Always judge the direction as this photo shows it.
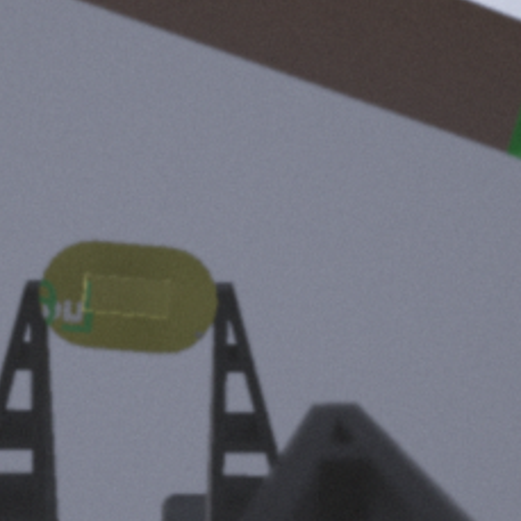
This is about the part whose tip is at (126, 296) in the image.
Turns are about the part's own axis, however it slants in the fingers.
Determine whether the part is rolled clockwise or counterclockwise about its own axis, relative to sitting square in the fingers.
Clockwise
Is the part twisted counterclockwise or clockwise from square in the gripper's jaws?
Clockwise
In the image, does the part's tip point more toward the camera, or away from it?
Toward
